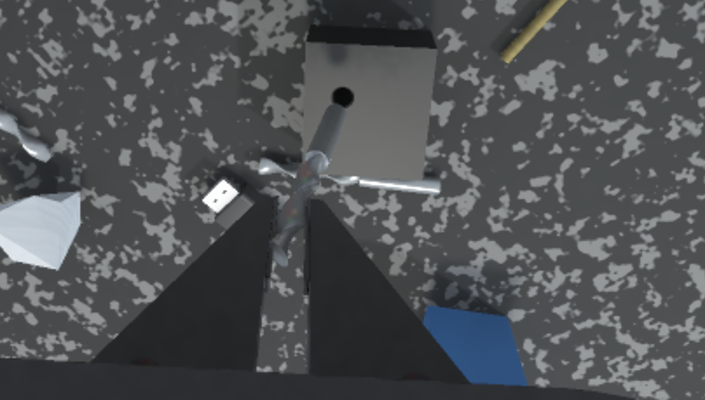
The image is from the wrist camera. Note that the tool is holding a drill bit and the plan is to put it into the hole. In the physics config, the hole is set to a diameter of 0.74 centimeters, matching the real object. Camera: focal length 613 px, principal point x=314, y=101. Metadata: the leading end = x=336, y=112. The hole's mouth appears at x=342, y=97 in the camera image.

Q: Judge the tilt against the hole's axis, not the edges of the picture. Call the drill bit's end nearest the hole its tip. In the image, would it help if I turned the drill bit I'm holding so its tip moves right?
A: No
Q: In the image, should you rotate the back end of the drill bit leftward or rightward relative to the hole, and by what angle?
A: Rightward, 7.4°
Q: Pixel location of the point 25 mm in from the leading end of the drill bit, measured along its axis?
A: x=321, y=149
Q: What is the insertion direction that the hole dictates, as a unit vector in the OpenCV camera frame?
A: [0.07, -0.39, 0.92]
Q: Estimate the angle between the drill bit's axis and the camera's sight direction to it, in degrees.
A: 26.9°
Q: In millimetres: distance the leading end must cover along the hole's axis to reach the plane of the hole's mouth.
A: 18 mm
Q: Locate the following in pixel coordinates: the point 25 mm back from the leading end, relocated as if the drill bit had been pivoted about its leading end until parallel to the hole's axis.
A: x=332, y=148
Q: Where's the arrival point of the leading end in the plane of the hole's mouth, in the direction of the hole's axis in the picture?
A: x=338, y=91
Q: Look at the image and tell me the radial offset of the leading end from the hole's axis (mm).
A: 3 mm
